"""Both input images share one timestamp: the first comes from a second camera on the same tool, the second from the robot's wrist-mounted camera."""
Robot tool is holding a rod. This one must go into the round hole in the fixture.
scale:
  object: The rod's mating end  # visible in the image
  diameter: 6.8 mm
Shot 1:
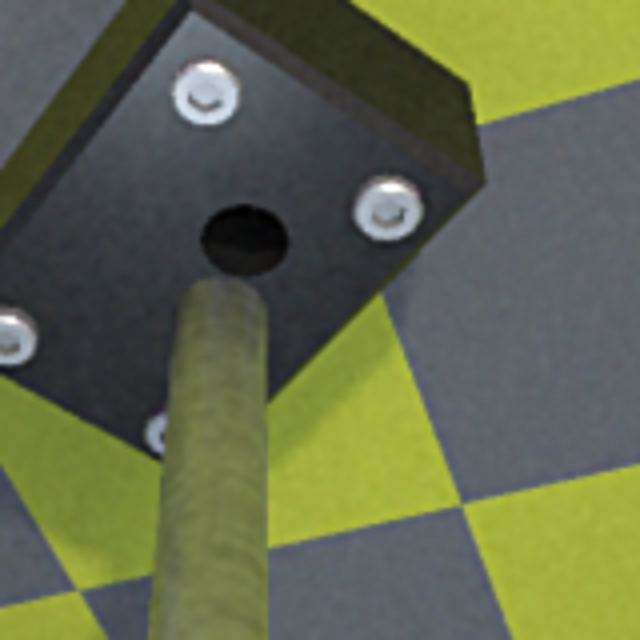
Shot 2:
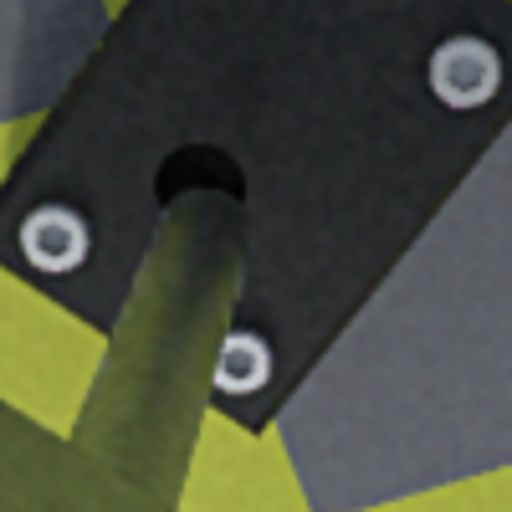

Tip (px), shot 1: (220, 315)
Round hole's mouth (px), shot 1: (245, 241)
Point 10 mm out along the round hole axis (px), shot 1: (240, 319)
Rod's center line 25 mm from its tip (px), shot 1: (211, 561)
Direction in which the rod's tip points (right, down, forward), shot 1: [0.02, -0.56, 0.83]
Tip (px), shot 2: (206, 233)
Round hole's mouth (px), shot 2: (200, 187)
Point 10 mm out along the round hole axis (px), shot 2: (185, 233)
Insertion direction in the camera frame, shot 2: [0.01, -0.34, 0.94]
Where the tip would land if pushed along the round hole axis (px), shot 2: (219, 189)
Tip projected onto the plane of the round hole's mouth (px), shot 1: (226, 240)
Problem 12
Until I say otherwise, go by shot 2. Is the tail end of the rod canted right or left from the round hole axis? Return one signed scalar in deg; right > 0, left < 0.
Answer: -1.1
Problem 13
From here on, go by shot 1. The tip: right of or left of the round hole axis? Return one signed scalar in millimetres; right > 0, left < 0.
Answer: -1.5
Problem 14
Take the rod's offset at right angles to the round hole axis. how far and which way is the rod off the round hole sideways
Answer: 1.5 mm left
